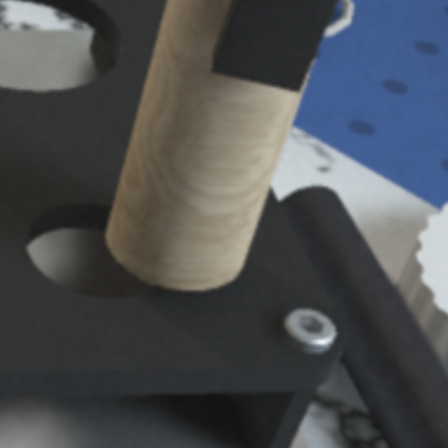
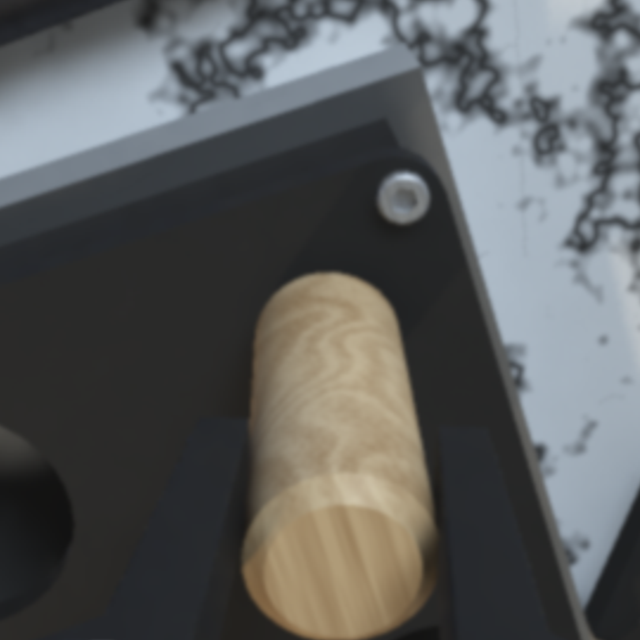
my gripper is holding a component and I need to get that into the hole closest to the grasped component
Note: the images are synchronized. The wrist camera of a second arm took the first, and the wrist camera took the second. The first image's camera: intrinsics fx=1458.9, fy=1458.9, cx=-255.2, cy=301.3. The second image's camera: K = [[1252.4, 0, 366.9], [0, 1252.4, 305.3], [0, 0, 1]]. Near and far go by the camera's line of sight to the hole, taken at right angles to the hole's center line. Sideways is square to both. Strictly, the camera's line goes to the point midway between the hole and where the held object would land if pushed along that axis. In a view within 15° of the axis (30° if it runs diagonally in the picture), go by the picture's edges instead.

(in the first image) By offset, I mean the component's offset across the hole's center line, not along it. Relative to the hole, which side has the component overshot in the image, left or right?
Right
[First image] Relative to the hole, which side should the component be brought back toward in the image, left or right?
Left
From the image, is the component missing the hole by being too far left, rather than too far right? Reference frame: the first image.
No
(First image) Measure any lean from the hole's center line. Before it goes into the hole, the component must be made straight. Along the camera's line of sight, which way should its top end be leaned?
Toward the camera
